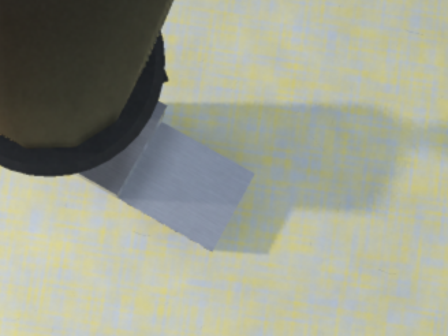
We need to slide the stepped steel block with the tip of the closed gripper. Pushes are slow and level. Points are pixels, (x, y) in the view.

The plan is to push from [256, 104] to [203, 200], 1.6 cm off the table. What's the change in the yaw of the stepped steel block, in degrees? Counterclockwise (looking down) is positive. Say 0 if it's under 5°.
-30
